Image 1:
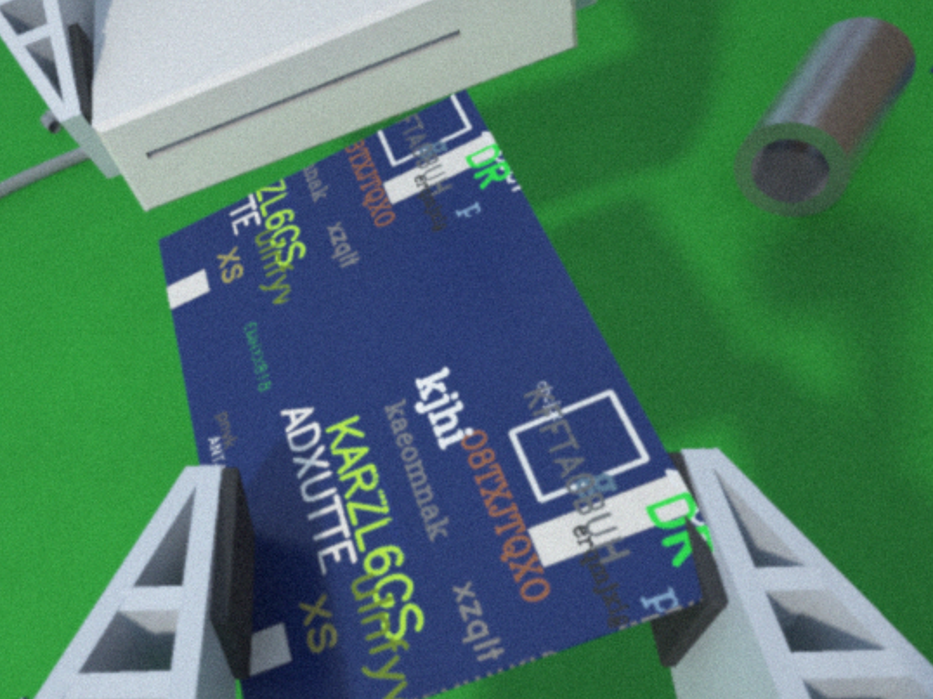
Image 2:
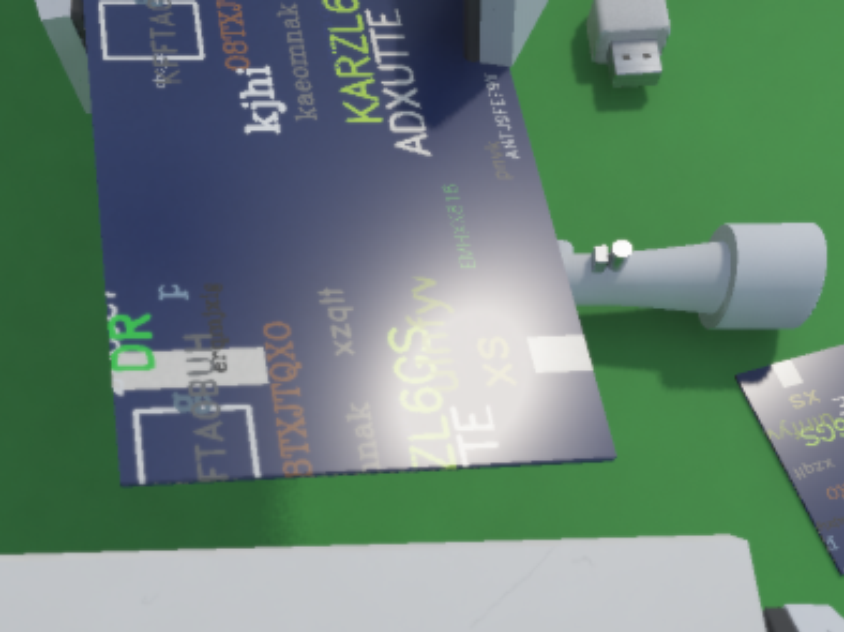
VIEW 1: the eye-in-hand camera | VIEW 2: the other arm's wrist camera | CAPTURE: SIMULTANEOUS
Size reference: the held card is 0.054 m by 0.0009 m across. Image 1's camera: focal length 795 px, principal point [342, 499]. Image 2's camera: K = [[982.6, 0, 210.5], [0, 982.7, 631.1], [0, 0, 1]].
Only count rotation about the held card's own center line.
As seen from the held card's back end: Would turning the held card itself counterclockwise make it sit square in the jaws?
No

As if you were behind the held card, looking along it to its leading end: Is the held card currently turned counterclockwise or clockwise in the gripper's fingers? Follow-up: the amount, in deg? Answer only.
Counterclockwise, 18°

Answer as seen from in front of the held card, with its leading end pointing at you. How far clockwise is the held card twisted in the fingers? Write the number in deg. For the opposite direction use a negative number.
18

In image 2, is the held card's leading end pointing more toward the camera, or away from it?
Toward
